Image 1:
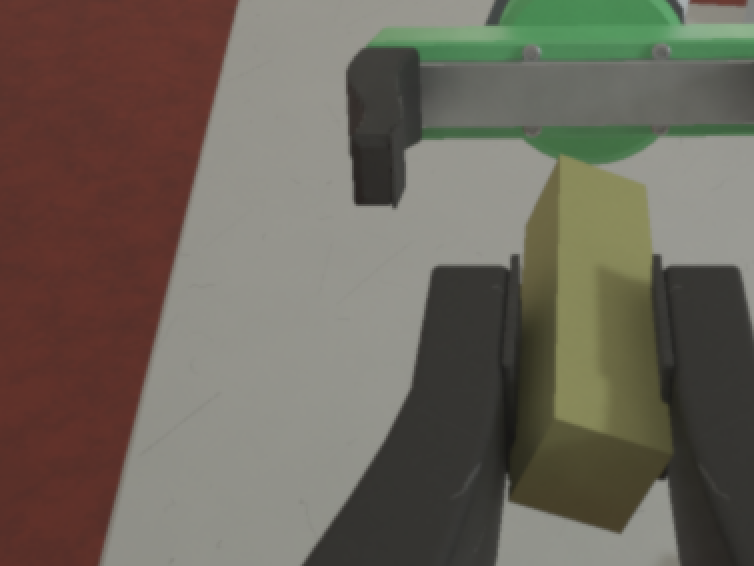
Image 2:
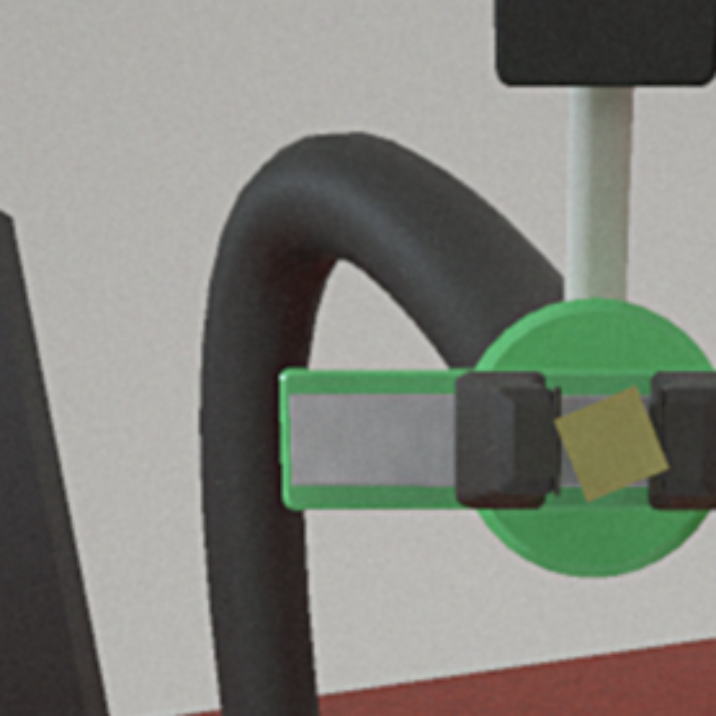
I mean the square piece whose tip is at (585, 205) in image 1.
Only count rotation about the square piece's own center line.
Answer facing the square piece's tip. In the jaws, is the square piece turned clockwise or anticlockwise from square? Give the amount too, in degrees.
23 degrees anticlockwise
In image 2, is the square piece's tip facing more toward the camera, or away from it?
toward
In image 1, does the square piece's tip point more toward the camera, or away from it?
away
